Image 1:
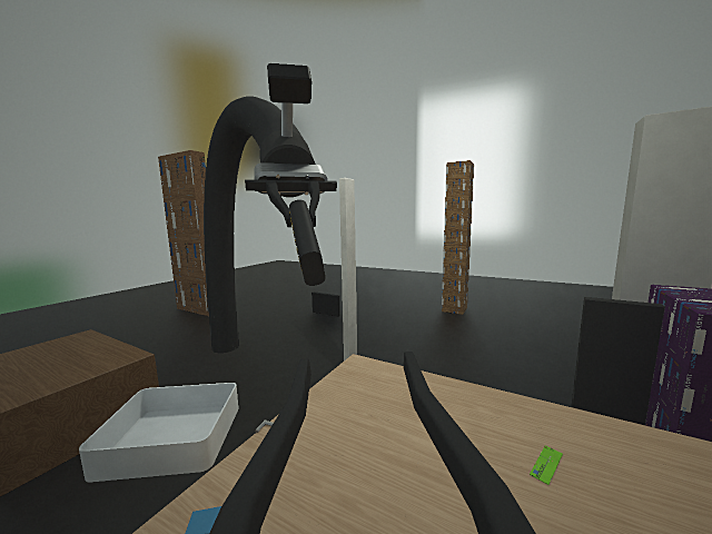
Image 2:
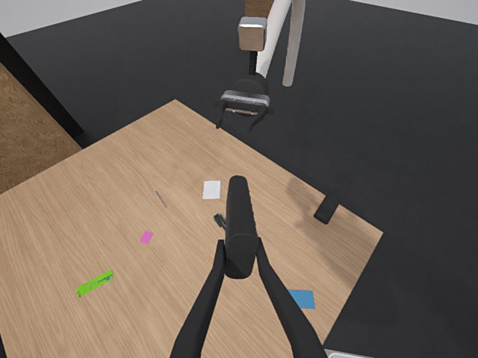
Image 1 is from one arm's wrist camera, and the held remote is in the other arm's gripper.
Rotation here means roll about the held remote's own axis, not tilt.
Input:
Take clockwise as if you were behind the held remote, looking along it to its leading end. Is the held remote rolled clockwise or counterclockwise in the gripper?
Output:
clockwise
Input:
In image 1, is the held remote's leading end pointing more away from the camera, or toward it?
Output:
toward
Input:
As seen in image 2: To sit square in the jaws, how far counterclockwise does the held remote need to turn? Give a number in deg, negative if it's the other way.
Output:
11.2
